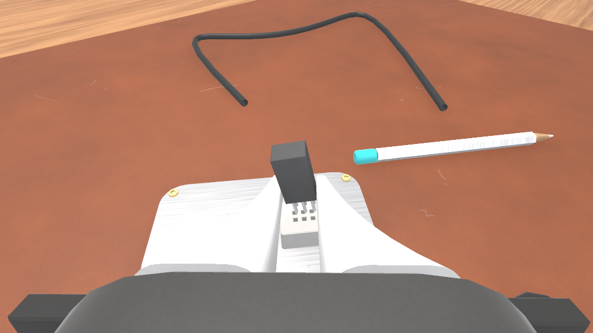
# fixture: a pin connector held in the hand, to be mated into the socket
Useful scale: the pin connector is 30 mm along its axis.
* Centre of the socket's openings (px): [303, 215]
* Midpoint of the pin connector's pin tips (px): [305, 207]
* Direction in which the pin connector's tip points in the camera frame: [0.20, 0.71, 0.68]
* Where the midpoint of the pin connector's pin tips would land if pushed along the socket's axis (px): [305, 214]
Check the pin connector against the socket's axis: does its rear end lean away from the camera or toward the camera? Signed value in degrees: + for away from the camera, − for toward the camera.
-1
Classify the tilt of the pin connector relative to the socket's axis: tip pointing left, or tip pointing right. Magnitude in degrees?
Right, 11°
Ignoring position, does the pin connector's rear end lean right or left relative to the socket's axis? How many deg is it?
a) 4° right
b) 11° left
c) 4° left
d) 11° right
b
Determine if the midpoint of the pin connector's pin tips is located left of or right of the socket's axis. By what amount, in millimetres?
Right, 0.6 mm
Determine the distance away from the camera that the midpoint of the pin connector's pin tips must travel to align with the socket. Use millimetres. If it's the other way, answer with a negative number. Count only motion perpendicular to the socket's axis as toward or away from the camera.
-0.4
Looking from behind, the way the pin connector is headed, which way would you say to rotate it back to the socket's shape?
Counterclockwise.
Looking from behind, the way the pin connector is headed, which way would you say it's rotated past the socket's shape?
Clockwise.
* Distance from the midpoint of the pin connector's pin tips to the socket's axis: 0.8 mm
